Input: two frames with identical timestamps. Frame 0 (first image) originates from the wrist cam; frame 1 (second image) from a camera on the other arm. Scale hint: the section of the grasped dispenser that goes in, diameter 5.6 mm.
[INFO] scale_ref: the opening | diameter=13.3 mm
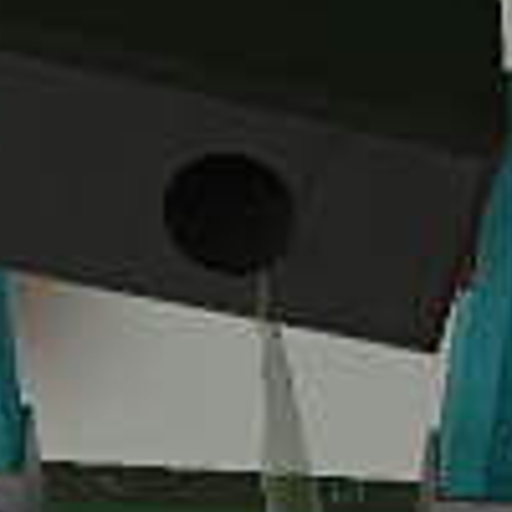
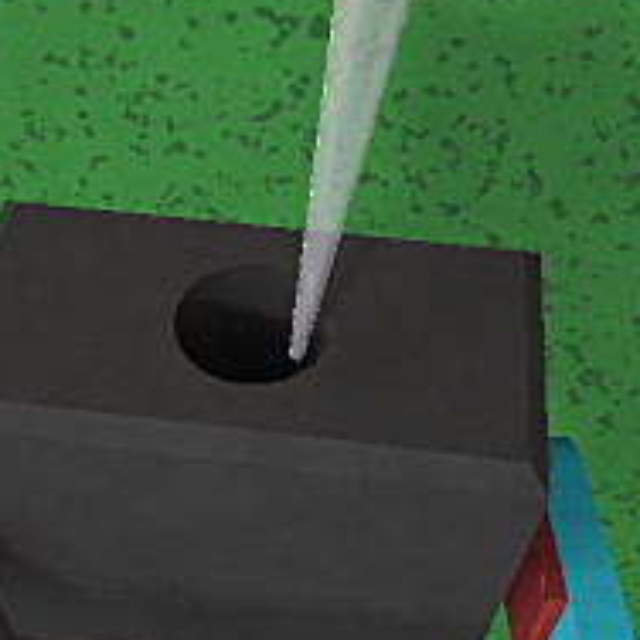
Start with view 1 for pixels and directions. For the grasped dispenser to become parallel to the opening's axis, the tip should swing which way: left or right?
Right

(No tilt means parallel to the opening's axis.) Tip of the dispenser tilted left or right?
Left

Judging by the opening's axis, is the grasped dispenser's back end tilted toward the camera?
Yes

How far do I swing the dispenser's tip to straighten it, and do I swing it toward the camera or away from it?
4°, toward the camera

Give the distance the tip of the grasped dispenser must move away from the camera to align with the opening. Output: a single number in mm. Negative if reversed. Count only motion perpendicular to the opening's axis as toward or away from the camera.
-5.0
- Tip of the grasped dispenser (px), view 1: (263,278)
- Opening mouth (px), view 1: (230,216)
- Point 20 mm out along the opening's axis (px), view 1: (219,354)
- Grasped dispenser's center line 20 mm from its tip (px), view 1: (279,406)
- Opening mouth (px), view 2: (253,321)
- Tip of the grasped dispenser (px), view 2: (296,354)
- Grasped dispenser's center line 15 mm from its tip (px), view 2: (328,206)
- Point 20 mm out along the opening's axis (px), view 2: (252,130)
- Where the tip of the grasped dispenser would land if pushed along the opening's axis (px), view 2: (295,370)
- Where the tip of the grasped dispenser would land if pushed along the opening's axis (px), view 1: (264,265)

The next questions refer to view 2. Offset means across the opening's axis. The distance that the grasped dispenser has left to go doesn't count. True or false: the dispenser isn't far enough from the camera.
True

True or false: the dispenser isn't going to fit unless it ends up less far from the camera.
False

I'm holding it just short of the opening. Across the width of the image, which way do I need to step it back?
To the left.

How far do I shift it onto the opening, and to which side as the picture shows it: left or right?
3.6 mm to the left
